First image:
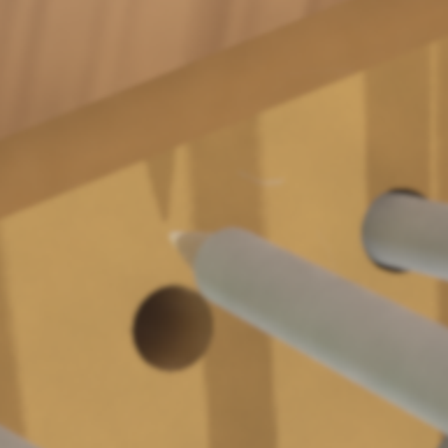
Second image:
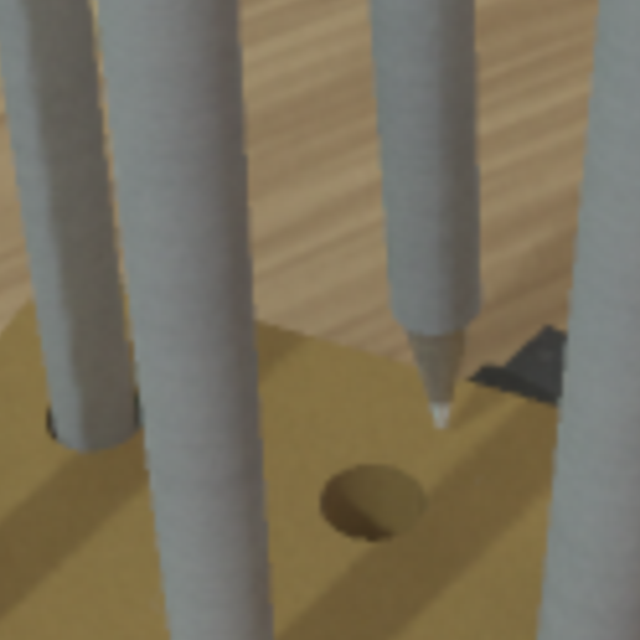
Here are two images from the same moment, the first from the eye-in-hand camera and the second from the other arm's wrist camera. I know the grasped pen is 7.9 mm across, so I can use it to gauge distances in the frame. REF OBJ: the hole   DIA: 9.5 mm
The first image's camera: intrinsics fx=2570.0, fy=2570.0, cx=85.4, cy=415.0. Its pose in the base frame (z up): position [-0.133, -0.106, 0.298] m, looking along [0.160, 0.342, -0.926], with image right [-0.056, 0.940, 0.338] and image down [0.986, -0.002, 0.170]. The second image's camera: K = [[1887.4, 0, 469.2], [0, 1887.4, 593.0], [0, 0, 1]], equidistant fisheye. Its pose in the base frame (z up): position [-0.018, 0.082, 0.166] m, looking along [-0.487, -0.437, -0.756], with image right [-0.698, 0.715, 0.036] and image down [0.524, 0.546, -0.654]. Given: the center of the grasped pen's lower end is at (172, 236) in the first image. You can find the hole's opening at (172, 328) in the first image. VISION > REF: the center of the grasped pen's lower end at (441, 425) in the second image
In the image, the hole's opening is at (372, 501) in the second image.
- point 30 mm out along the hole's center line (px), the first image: (287, 371)
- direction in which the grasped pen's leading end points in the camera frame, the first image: [-0.34, -0.26, 0.91]
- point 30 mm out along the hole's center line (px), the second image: (372, 238)
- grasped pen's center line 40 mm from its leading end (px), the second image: (425, 77)
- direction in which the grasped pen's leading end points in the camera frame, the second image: [0.02, 0.60, 0.80]
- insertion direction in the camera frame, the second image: [-0.04, 0.65, 0.76]
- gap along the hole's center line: 2 mm
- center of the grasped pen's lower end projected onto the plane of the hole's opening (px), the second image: (441, 439)
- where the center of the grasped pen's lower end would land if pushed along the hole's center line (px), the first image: (166, 234)

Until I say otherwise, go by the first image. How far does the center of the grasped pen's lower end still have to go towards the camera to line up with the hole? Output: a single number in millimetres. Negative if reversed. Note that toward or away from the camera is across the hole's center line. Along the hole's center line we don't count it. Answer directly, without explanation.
-4

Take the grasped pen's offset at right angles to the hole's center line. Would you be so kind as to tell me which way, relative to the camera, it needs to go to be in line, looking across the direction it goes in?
Away from the camera

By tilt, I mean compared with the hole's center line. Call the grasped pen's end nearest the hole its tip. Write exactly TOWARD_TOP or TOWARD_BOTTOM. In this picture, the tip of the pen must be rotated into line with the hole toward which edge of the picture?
TOWARD_BOTTOM

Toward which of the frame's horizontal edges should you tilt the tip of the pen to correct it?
Toward the bottom edge

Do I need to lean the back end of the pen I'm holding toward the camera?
Yes.

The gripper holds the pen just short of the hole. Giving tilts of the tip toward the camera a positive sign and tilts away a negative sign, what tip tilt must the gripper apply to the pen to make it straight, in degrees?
-2°
